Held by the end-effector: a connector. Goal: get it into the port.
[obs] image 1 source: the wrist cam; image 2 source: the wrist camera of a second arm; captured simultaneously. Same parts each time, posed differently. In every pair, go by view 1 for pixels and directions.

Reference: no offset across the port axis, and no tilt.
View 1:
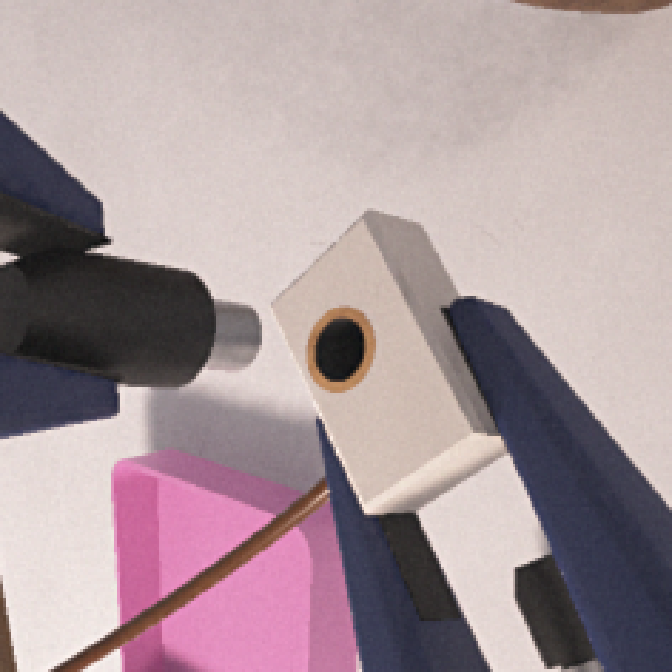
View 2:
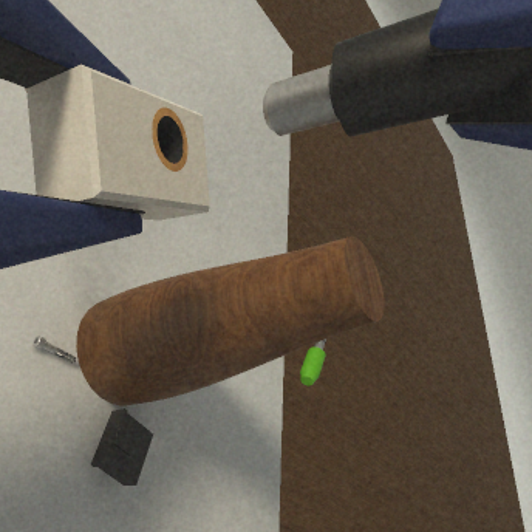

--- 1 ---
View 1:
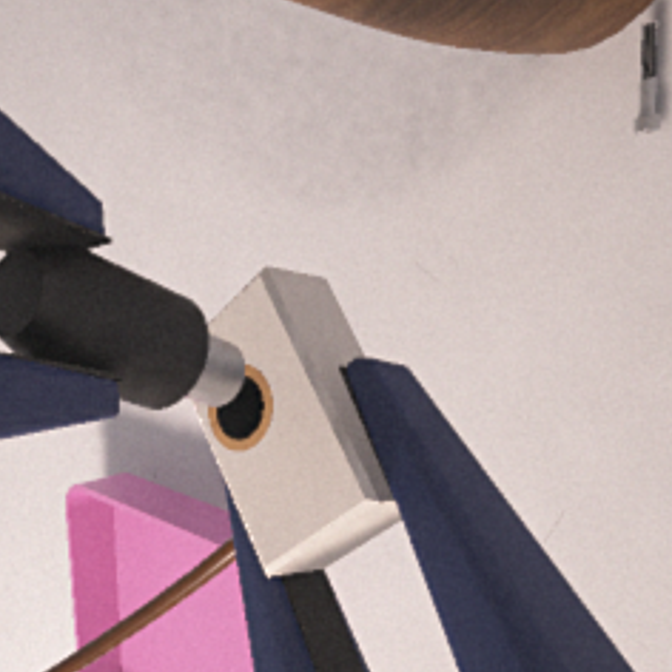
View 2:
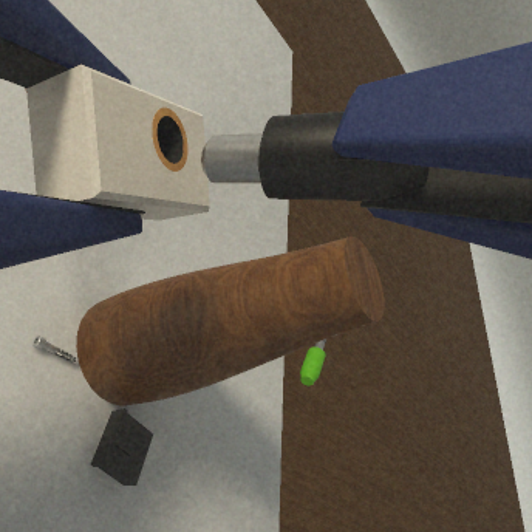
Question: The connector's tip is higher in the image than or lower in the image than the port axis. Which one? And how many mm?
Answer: 4 mm higher
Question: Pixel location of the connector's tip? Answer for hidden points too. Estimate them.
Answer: (224, 376)

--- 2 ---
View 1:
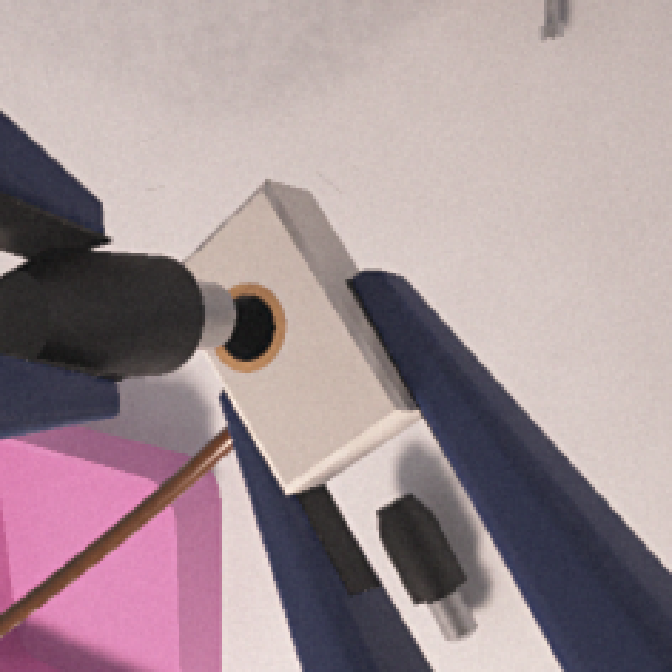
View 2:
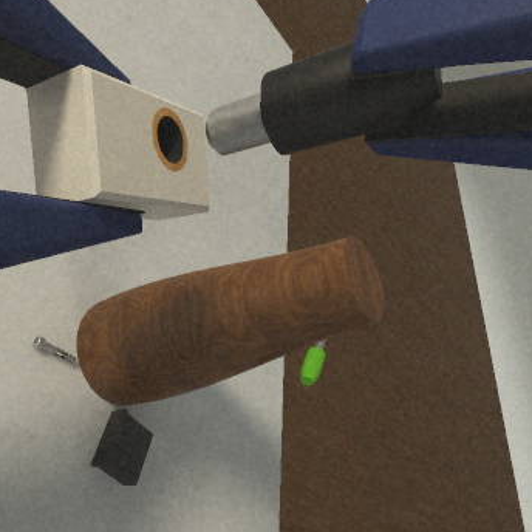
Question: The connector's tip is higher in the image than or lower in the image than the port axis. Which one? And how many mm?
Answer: 2 mm higher
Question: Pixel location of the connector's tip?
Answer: (213, 315)

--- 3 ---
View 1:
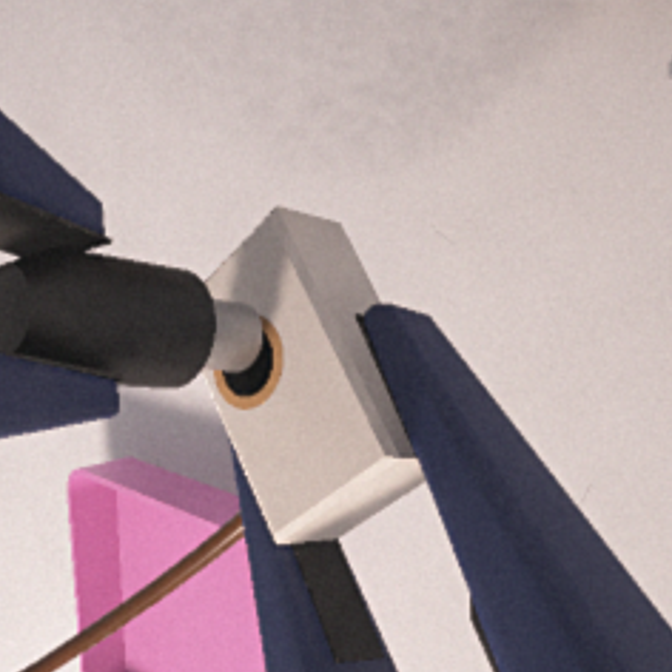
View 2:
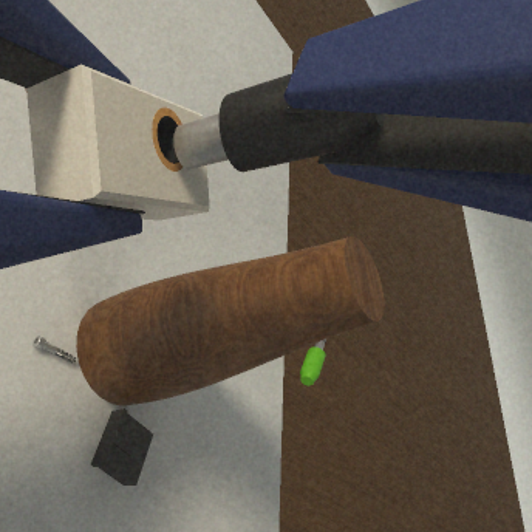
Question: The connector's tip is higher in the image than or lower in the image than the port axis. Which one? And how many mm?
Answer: 3 mm higher
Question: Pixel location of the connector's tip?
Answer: (243, 338)

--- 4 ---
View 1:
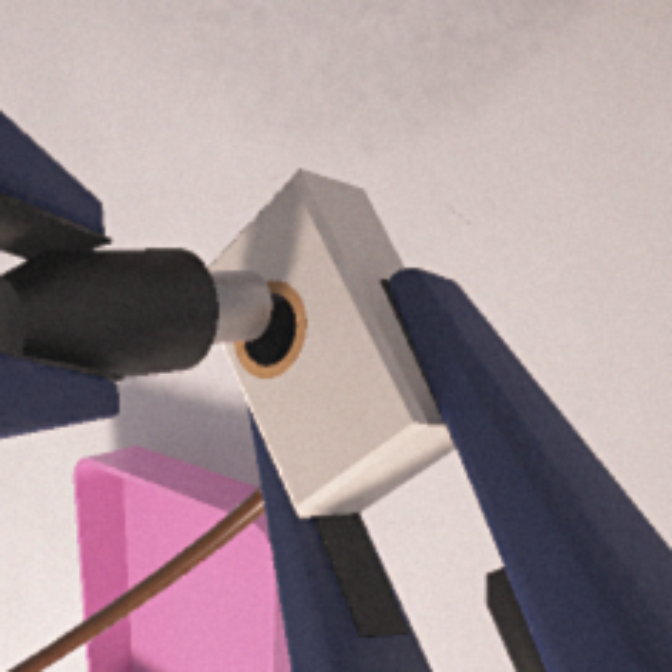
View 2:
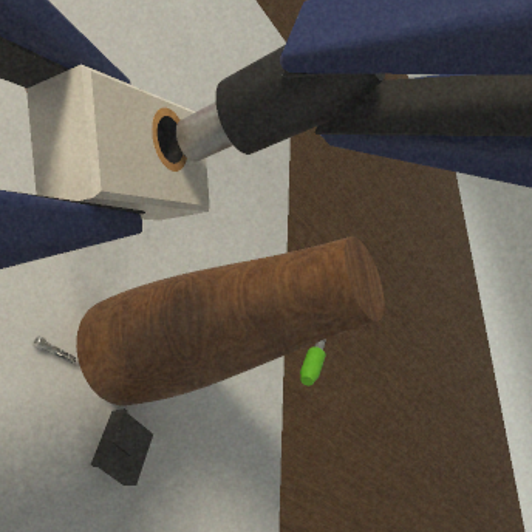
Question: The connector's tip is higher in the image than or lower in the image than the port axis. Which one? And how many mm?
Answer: 3 mm higher
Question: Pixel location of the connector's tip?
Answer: (254, 305)
